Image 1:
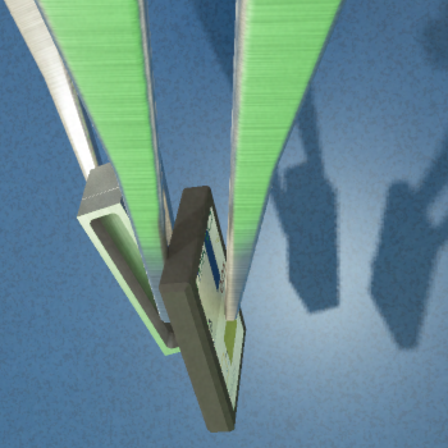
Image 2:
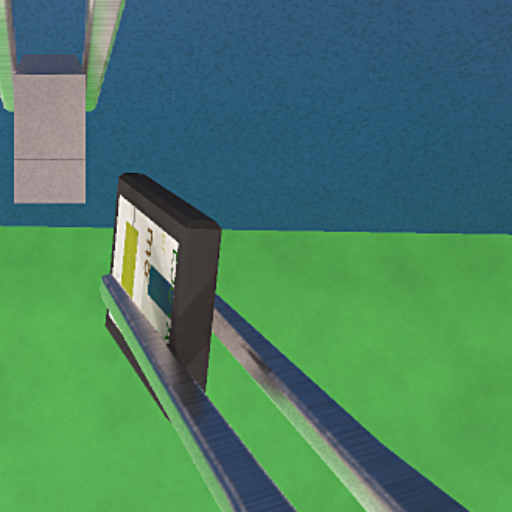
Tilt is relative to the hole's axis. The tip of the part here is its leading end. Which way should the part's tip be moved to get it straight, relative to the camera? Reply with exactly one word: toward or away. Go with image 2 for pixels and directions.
toward
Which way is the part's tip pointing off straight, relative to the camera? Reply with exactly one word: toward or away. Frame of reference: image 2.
away
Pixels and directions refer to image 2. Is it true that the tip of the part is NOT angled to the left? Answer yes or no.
yes
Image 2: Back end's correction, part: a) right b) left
a
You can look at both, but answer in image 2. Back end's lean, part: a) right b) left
b
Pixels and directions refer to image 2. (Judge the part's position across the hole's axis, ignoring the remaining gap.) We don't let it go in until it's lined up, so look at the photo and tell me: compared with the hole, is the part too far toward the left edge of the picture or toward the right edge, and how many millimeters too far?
Toward the right edge, 24.6 mm
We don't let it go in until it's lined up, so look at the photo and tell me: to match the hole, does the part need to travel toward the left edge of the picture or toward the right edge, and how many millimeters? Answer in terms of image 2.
Toward the left edge, 24.6 mm
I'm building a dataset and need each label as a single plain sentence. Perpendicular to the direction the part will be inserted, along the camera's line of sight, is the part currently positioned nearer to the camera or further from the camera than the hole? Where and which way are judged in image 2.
It is positioned nearer to the camera.
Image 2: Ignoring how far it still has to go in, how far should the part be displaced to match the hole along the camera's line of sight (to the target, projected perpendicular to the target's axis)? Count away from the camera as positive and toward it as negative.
+2.1 mm
